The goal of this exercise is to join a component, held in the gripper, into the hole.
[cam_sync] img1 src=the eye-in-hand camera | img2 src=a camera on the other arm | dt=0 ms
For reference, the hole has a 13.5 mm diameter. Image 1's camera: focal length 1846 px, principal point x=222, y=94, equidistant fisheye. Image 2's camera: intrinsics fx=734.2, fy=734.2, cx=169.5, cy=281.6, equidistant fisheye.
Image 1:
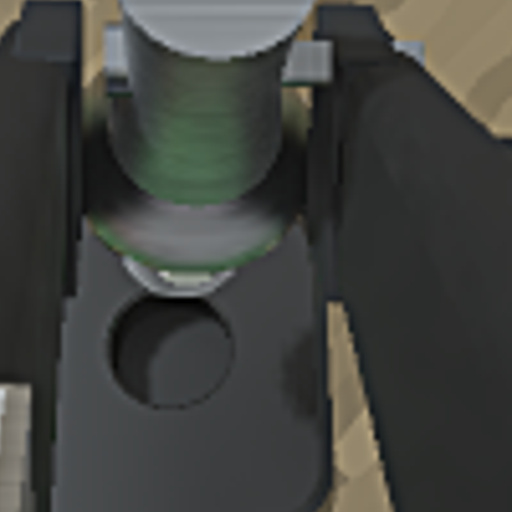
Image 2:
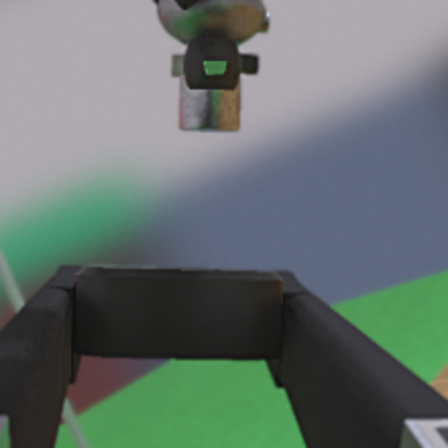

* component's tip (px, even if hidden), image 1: x=180, y=239
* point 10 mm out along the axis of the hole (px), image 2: x=189, y=218
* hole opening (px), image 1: x=170, y=346
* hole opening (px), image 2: x=187, y=268
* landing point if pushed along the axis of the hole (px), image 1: x=201, y=317
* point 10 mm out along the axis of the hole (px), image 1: x=161, y=321
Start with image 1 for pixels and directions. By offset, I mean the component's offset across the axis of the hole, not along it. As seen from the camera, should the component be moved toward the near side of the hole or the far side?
near
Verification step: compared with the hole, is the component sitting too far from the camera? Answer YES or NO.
YES
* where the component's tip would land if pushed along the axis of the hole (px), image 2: x=205, y=268
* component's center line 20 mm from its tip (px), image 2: x=211, y=31
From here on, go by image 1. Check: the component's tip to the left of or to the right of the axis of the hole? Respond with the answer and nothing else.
right
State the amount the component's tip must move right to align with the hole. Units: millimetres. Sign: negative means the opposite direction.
-4
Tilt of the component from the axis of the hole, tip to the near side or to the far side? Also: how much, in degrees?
far side, 2 degrees
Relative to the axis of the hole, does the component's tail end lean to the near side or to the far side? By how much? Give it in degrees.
near side, 2 degrees
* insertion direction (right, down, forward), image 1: [0.06, 0.39, 0.92]
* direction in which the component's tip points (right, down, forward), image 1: [-0.06, 0.39, 0.92]
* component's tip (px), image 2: x=209, y=130
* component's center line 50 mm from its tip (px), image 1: x=208, y=21
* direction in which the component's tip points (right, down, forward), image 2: [-0.02, 0.99, 0.16]
